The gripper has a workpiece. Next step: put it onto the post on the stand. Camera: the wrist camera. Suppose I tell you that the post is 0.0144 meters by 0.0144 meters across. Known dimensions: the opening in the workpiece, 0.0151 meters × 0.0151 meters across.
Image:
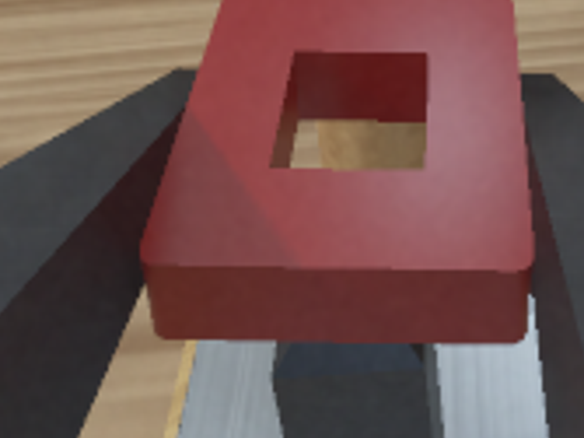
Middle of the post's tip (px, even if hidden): [351, 284]
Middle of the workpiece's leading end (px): [357, 178]
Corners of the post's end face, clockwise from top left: [304, 240], [404, 233], [402, 334], [292, 341]
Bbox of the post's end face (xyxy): [292, 233, 404, 341]
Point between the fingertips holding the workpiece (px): [366, 89]
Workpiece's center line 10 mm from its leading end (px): [355, 111]
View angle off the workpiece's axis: 39 degrees
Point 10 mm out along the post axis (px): [340, 213]
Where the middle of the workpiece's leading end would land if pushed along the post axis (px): [358, 189]
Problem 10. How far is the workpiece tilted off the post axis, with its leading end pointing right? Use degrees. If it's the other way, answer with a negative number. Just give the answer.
-4
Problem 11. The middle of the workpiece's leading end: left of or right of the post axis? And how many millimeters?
Right, 2.2 mm
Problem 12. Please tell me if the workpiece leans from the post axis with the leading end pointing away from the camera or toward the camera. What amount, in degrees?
Away, 2 degrees
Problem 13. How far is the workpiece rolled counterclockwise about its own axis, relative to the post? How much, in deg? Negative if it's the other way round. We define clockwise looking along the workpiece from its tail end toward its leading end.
-2
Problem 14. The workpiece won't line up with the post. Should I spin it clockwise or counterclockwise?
Spin it 2° counterclockwise.
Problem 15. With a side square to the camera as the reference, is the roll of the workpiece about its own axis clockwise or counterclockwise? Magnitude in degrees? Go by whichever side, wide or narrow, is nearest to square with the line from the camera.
Clockwise, 7 degrees
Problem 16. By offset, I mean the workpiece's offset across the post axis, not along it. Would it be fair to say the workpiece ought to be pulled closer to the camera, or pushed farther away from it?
pulled
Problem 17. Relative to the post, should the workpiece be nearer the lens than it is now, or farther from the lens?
Nearer
